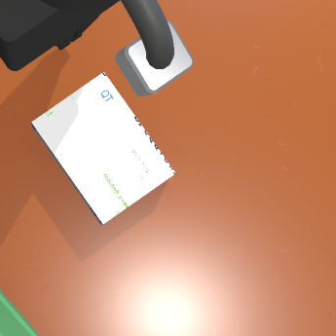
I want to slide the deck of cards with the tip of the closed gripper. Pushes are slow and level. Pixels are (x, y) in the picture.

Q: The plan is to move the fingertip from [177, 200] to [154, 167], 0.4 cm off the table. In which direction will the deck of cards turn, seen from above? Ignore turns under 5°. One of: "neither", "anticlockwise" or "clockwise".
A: anticlockwise
